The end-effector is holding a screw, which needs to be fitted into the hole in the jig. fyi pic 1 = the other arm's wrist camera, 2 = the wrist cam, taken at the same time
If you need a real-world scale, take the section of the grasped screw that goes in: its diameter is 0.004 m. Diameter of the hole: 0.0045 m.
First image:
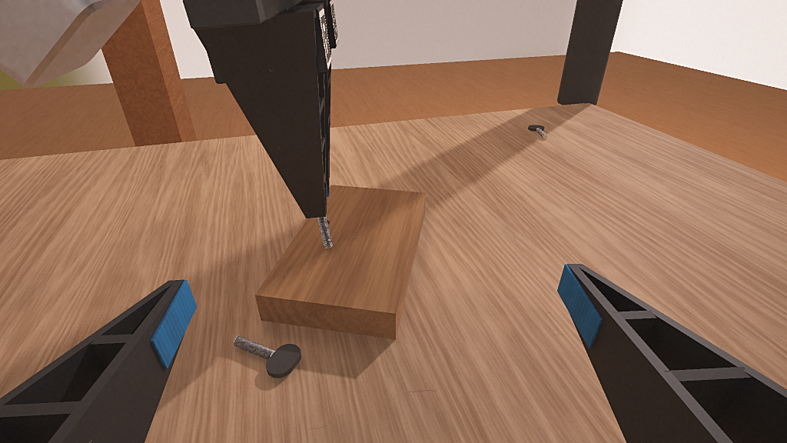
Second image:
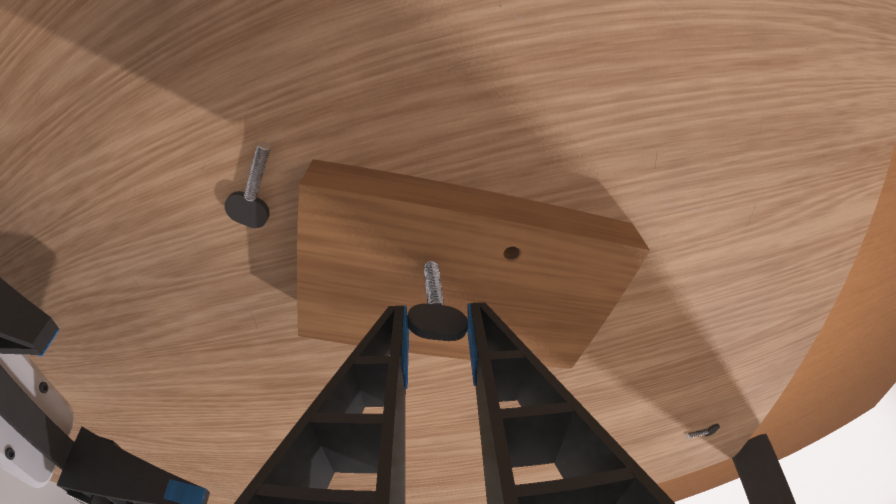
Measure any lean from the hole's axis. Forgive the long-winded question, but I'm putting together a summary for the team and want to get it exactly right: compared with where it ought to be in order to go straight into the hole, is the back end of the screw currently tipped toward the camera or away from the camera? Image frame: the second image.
Toward

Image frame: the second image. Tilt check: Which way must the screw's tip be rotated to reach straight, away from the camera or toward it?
The tip must be rotated 6° toward the camera.

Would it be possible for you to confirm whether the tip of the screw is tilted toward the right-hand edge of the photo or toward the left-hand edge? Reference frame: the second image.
It is tilted toward the left-hand edge.

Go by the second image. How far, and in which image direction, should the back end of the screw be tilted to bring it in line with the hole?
4° to the left

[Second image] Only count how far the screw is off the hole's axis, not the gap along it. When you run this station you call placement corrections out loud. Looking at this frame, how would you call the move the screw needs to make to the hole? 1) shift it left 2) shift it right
2

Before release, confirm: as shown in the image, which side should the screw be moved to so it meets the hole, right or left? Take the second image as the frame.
Right
